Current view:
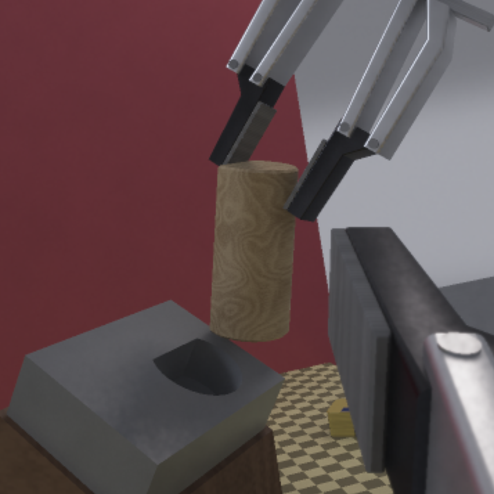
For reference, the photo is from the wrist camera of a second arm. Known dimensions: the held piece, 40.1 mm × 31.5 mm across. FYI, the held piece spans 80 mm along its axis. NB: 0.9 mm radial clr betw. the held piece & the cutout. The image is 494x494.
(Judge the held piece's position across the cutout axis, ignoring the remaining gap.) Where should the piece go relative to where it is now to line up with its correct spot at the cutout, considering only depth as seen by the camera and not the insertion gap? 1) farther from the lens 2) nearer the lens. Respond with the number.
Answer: 2

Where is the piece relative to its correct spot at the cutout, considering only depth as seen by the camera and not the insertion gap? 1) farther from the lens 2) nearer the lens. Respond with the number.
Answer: 1

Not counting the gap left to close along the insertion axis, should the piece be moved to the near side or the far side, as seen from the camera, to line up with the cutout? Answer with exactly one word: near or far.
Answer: near

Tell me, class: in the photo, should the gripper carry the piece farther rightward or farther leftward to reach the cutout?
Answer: It should carry it farther leftward.

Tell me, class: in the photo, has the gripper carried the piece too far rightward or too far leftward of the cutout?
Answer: It has carried it too far rightward.

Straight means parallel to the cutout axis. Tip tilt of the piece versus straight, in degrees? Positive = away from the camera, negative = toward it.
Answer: -7°

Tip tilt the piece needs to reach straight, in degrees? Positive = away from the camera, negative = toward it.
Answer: +7°

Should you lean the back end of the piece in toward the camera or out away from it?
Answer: toward

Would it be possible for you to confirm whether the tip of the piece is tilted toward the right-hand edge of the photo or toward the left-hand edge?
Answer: It is tilted toward the right-hand edge.

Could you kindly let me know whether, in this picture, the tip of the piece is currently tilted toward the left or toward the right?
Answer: The tip is tilted toward the right.
